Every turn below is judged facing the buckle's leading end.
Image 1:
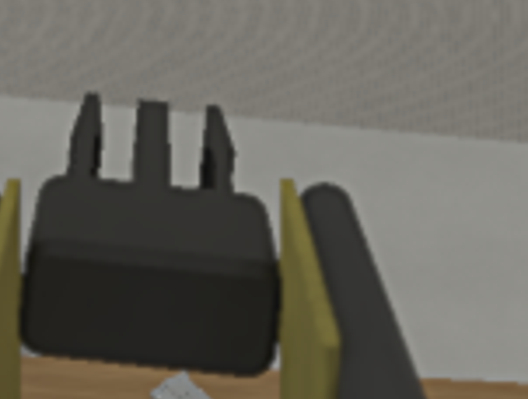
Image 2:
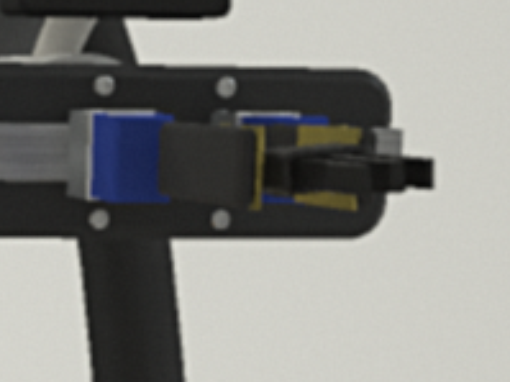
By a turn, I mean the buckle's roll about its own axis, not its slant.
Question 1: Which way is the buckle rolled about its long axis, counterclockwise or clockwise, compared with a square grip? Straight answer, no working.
counterclockwise
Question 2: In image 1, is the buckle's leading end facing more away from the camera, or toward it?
away
